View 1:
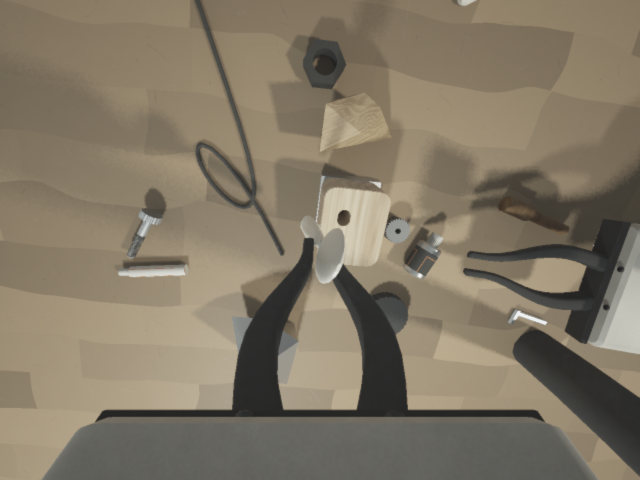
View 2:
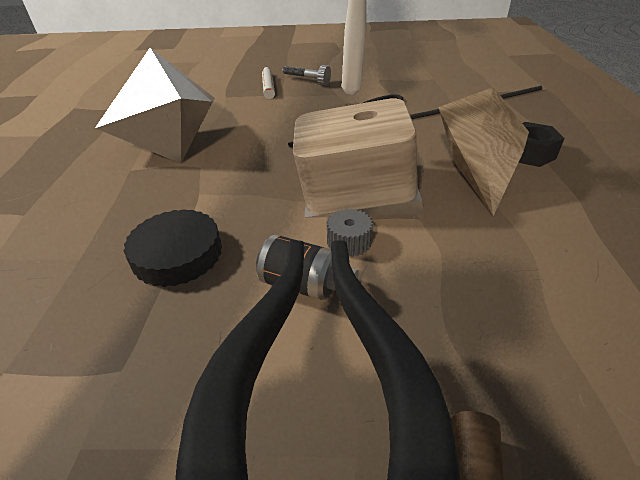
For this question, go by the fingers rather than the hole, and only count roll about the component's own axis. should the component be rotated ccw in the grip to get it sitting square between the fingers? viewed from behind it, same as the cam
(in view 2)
yes
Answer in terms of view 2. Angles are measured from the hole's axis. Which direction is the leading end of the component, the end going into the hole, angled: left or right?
left
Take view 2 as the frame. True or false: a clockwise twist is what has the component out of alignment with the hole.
True
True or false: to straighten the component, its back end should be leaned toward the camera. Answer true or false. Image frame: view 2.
false
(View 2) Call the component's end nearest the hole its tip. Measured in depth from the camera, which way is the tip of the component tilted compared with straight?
Away from the camera
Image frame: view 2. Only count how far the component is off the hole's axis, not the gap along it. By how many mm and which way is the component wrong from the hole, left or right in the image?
7 mm left
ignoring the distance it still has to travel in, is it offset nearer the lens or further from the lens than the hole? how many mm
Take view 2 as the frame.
further from the lens, 32 mm
